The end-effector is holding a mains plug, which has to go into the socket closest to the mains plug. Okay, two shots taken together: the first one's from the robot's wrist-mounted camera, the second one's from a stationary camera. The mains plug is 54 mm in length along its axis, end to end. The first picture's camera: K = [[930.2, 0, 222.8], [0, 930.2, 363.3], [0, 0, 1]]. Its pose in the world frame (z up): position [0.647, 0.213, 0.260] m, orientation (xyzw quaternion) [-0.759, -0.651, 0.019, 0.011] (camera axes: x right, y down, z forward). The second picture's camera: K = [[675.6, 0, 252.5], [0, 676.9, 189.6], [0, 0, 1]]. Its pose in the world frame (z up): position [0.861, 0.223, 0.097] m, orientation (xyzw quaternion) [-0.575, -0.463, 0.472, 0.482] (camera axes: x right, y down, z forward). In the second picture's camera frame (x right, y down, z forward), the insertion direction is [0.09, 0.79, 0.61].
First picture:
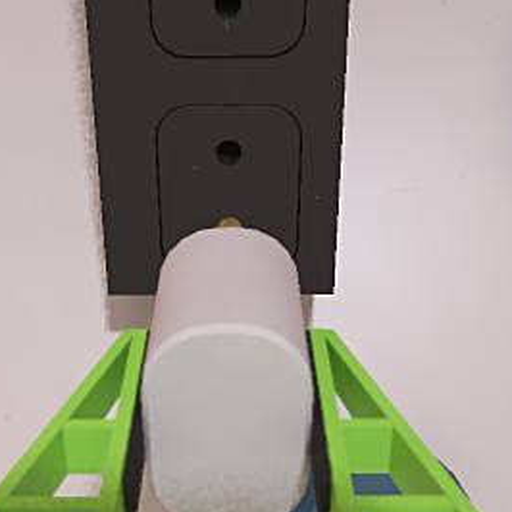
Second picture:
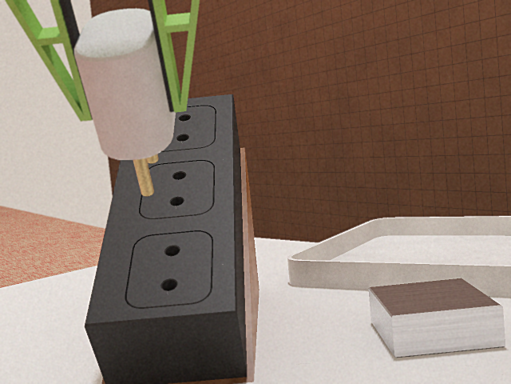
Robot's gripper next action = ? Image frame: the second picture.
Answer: It's lined up and straight, so push it straight in.
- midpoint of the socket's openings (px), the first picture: x=229, y=193
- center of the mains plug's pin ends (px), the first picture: x=230, y=275
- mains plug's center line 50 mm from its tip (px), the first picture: x=227, y=420
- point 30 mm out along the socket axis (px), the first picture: x=228, y=243
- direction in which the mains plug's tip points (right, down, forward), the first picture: [0.01, -0.50, 0.87]
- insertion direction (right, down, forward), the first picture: [0.01, -0.50, 0.87]
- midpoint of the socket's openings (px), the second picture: x=170, y=267
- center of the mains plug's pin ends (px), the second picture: x=150, y=176
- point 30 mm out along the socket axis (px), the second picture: x=156, y=207
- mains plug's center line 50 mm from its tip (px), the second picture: x=119, y=44
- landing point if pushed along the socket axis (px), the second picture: x=171, y=267
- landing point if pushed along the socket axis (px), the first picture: x=230, y=195
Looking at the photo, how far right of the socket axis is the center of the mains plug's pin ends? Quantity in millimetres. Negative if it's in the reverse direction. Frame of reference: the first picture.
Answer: 0.4
